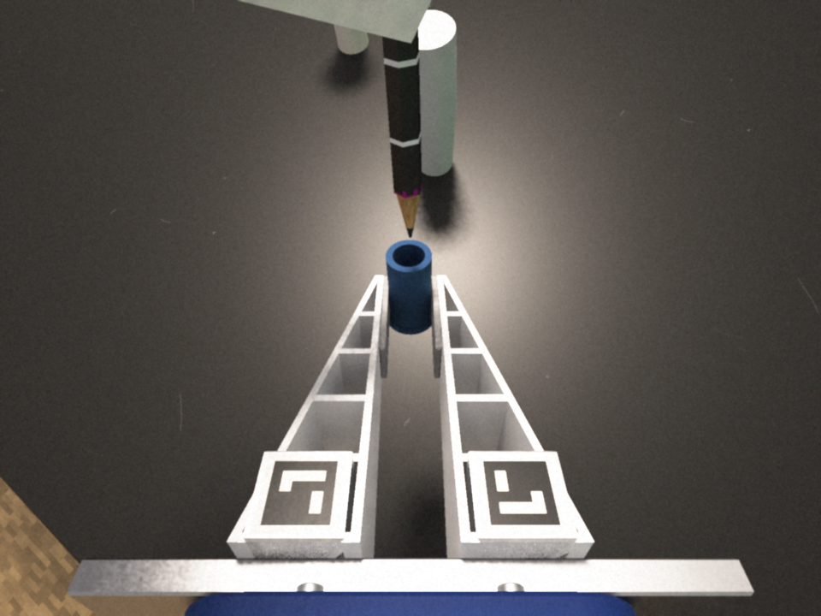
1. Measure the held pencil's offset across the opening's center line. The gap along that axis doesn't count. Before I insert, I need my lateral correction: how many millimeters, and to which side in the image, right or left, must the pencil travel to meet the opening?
1 mm, left

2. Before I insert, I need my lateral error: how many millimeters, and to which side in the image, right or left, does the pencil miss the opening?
1 mm, right

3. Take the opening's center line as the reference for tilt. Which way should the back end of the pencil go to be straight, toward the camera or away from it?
Toward the camera, by 2°.

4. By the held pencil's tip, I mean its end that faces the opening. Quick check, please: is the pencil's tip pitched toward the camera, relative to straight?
Yes

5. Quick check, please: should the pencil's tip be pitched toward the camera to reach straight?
No

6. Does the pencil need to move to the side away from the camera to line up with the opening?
Yes

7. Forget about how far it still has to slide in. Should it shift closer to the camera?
No
